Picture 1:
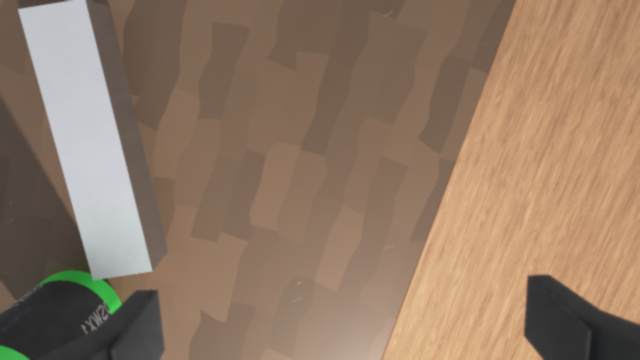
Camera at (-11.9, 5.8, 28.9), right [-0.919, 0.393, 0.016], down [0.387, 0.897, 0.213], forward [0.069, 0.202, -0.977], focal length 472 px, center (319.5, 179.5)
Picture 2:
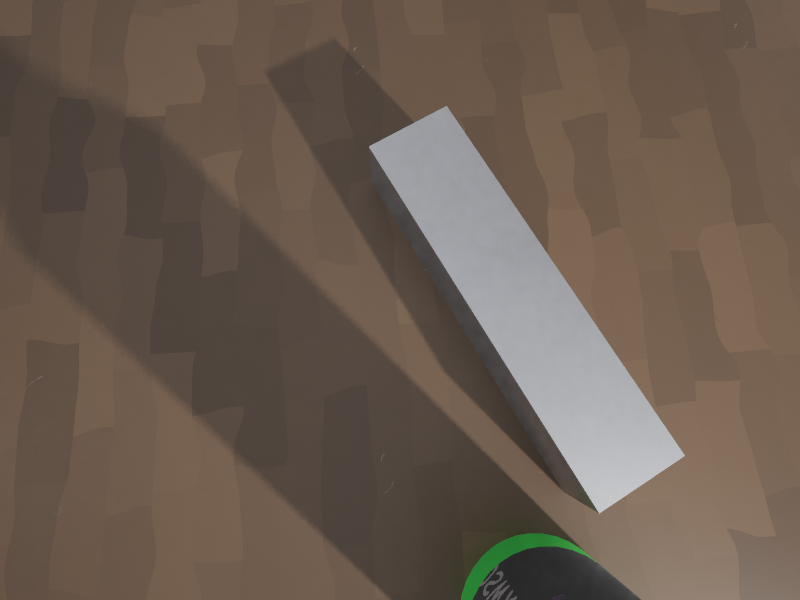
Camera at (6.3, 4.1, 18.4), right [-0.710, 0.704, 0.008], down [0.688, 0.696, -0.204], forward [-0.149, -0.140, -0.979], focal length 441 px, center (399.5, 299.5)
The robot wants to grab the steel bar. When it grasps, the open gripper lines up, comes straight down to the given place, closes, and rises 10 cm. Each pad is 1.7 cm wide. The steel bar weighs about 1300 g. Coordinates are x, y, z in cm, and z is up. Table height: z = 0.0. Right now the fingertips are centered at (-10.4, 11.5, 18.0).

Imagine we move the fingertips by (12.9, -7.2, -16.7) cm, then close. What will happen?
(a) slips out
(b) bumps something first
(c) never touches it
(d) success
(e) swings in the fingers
d
